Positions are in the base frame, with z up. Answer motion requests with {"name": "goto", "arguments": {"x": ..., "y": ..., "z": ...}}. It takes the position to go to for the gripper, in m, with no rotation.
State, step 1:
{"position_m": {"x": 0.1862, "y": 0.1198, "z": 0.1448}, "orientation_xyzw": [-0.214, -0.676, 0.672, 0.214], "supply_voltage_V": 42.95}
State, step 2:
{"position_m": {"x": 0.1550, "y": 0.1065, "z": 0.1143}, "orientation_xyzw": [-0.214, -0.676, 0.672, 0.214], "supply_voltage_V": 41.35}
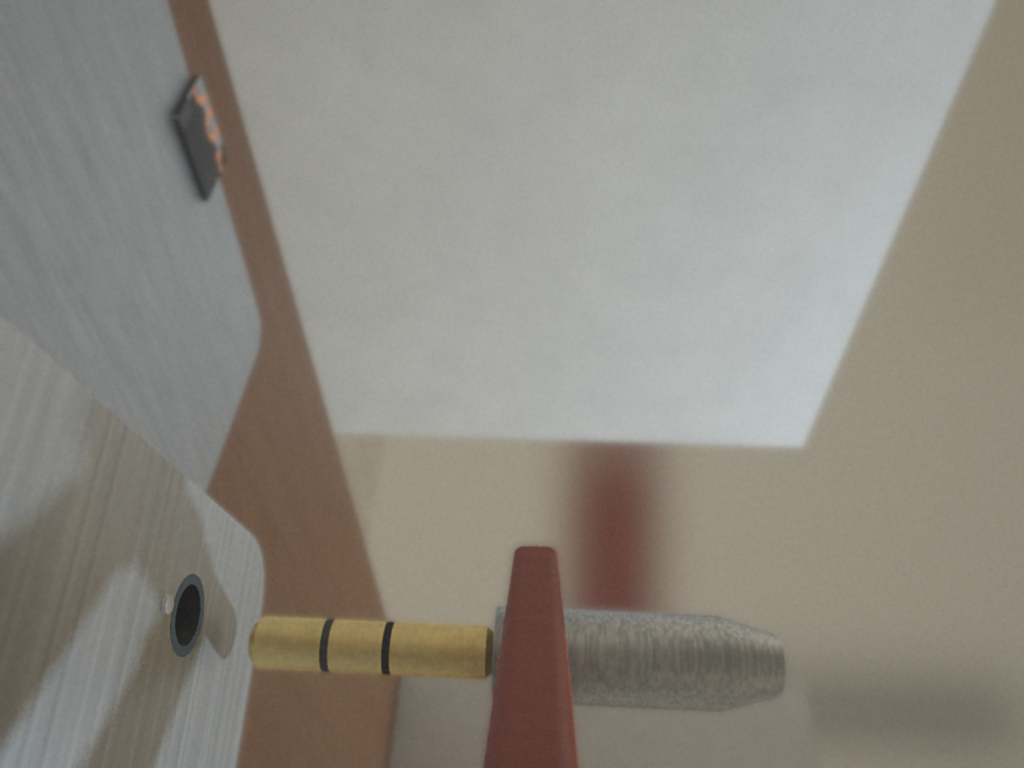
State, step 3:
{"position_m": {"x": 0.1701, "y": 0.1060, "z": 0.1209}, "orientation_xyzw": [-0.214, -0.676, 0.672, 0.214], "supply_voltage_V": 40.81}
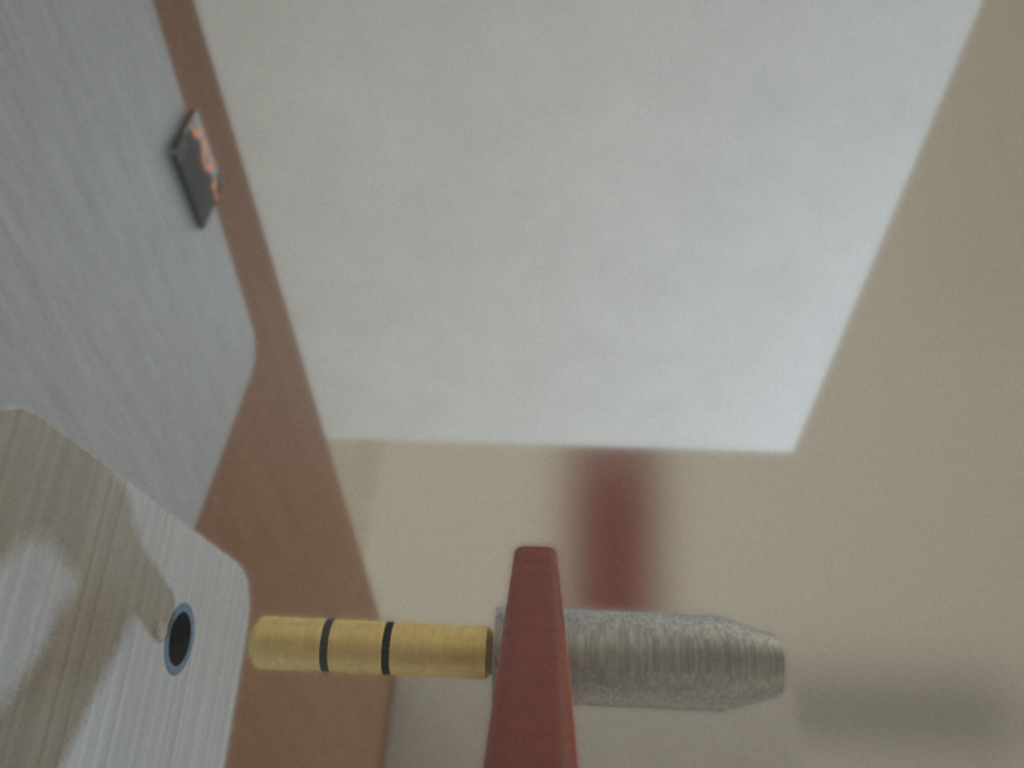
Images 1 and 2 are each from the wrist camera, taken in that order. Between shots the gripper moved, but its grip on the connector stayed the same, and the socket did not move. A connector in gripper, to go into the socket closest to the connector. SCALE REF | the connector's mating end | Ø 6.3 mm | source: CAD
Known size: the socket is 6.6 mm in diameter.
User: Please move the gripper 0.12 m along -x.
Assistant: {"name": "goto", "arguments": {"x": 0.0501, "y": 0.1060, "z": 0.1209}}

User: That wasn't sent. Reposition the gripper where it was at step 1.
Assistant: {"name": "goto", "arguments": {"x": 0.1862, "y": 0.1198, "z": 0.1448}}

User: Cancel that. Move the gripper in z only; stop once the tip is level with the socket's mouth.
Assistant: {"name": "goto", "arguments": {"x": 0.1701, "y": 0.1060, "z": 0.1114}}
